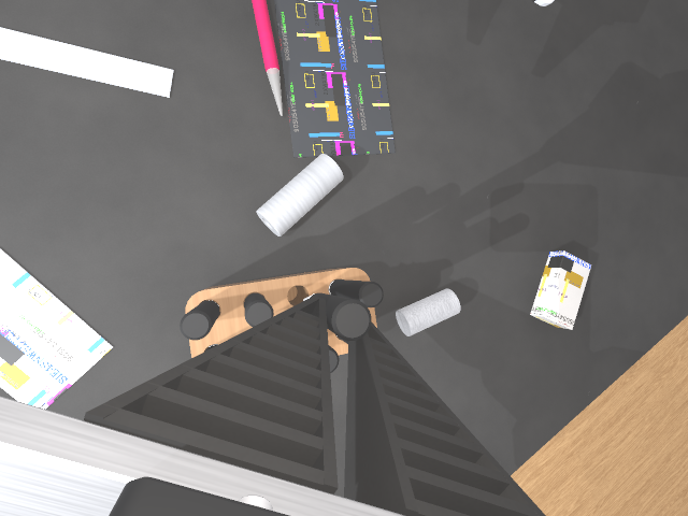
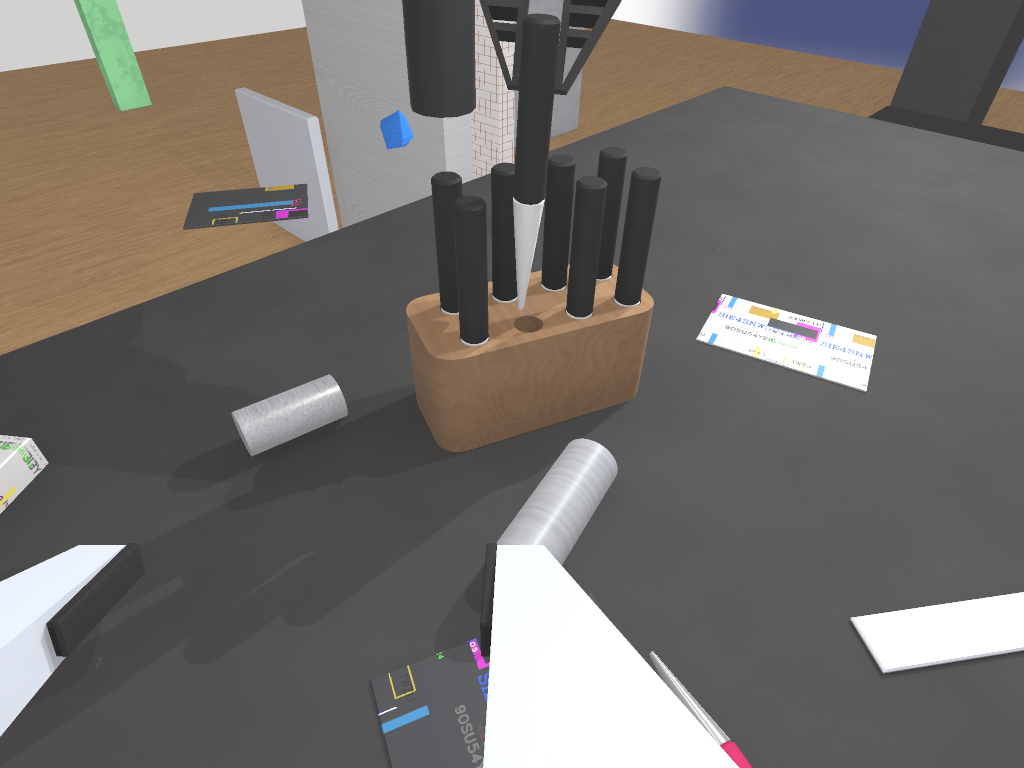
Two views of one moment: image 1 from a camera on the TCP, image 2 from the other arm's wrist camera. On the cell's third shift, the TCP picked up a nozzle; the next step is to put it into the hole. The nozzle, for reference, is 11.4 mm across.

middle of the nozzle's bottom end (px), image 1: [305, 300]
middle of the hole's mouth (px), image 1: [298, 296]
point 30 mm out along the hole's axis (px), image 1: [307, 299]
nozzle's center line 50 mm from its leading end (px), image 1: [320, 306]
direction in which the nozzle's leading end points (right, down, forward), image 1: [-0.23, 0.06, 0.97]
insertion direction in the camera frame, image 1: [-0.27, 0.04, 0.96]
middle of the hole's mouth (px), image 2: [528, 324]
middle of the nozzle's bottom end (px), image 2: [520, 308]
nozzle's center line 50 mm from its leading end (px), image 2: [529, 189]
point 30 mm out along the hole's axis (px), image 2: [530, 259]
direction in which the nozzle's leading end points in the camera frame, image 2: [-0.06, 0.76, 0.65]
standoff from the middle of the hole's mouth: 7.0 mm
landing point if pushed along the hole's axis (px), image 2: [520, 322]
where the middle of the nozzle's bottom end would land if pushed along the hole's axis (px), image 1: [303, 299]
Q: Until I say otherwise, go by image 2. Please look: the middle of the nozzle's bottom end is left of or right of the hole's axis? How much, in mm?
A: left, 3.4 mm
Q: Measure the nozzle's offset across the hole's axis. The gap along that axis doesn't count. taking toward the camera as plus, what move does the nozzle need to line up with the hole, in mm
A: +1.1 mm
